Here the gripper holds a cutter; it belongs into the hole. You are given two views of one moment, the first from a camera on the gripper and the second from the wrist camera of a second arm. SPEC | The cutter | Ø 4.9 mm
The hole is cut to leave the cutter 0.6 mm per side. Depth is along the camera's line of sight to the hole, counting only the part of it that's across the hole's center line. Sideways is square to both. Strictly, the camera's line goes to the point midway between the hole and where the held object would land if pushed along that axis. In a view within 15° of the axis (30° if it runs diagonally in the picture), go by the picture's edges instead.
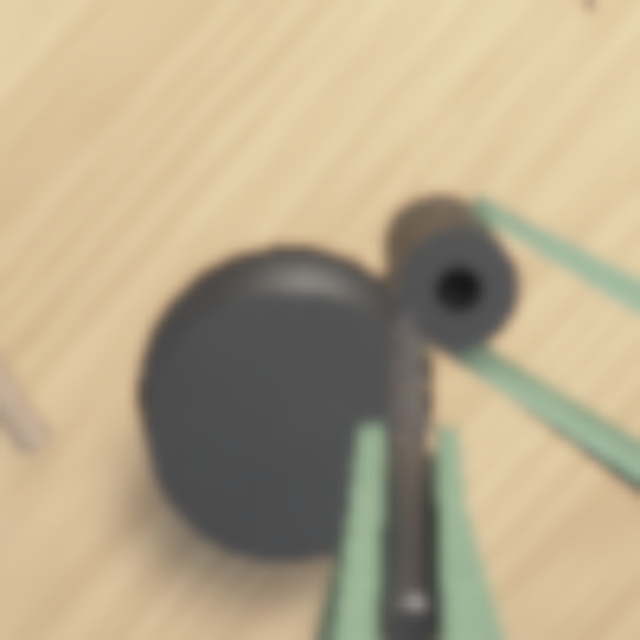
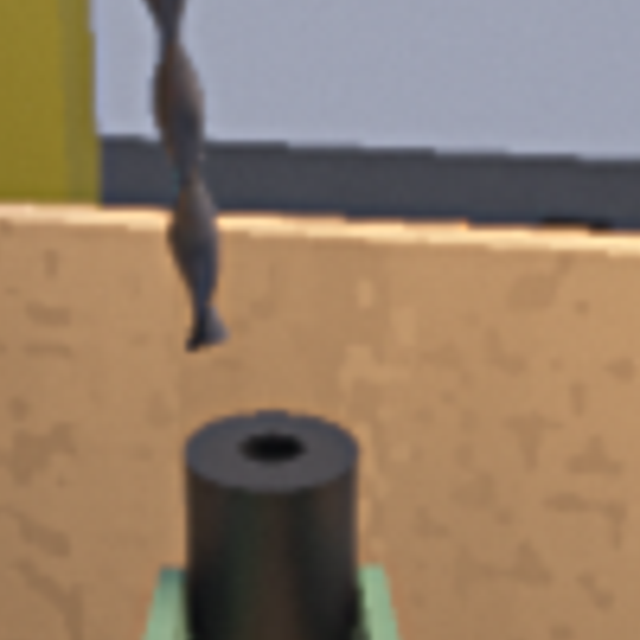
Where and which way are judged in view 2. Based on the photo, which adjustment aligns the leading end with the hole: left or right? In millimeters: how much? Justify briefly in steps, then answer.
Leading end at [207, 343], hole at [271, 448]
Gap along the axis ≈ 8.3 mm
Pushed straight in, it lands at [208, 426]
Its miss has a component of 63.0 px left
Scale that way ≈ 10.97 px/mm
Offset = 63.0 / 10.97 = 5.7 mm
Final answer: 5.7 mm right

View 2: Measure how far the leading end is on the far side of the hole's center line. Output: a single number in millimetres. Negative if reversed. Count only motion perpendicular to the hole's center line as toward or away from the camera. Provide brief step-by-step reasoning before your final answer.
View 2: leading end at [207, 343], hole at [271, 448]
View 1: leading end at [410, 329], hole at [459, 290]
Let g be the gap along the axis, d the offset away from view 2's camera, and s the offset to the right in view 2
s ≈ -5.7 mm
In view 2 it looks 9.4 mm out along the axis: 0.9 g + 0.44 d + 0.01 s = 9.4
In view 1 it looks 1.5 mm out along the axis: 0.27 g - 0.82 d - 0.51 s = 1.5
Solving: g = 8.3 mm, d = 4.5 mm
Final answer: 4.5

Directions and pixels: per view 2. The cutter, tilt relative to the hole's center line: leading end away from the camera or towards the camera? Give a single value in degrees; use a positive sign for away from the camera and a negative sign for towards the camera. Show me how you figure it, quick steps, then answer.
If it were straight, the cutter would be seen about 68° from end-on
It's seen about 71° from end-on
Its back end leans 71 - 68 = 3° away from the camera, so its leading end points towards the camera
Final answer: -3
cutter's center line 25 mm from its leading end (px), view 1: [410, 408]
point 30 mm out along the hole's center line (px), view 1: [494, 357]
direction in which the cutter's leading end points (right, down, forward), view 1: [-0.03, -0.20, 0.98]
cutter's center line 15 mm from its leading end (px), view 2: [187, 184]
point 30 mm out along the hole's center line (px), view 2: [271, 123]
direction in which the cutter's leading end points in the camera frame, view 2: [0.10, 0.95, 0.28]
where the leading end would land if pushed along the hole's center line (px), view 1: [404, 312]
